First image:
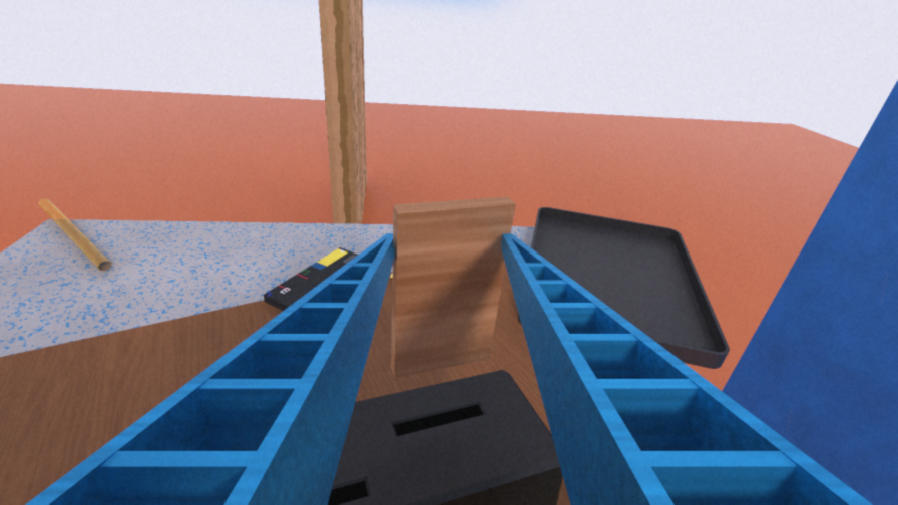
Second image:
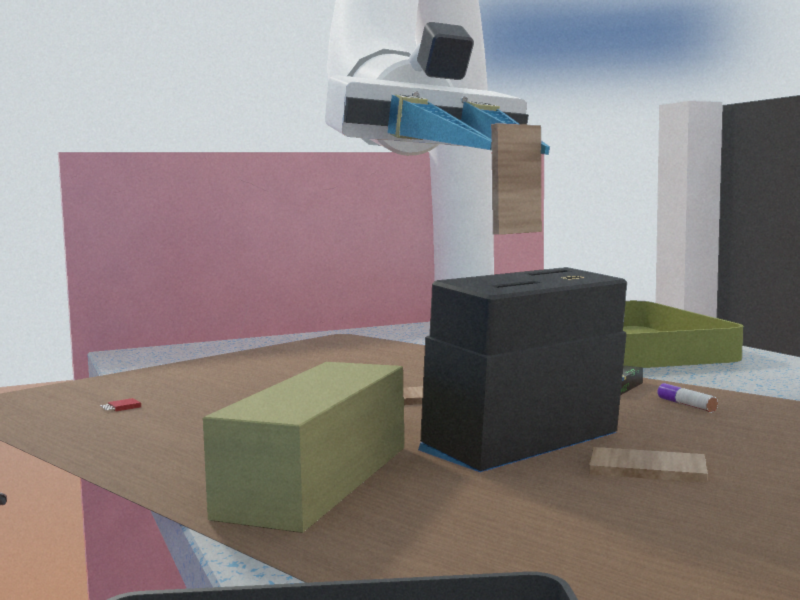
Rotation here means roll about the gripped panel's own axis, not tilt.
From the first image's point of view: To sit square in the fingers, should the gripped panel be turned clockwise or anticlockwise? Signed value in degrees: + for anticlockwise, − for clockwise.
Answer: -19

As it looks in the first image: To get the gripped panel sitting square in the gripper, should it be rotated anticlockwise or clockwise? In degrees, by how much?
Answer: Clockwise, 19°

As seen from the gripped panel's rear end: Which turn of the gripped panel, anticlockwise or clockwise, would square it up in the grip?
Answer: Clockwise

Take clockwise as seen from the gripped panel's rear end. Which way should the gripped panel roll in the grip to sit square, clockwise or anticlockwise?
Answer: Clockwise
